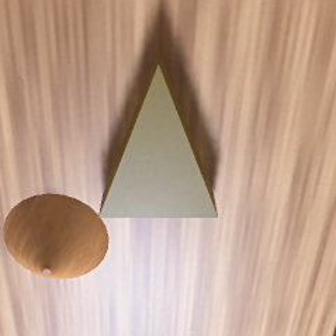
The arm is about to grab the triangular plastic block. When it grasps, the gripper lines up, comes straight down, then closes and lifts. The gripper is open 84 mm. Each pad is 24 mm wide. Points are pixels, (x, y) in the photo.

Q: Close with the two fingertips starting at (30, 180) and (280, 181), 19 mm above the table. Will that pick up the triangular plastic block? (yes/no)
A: no
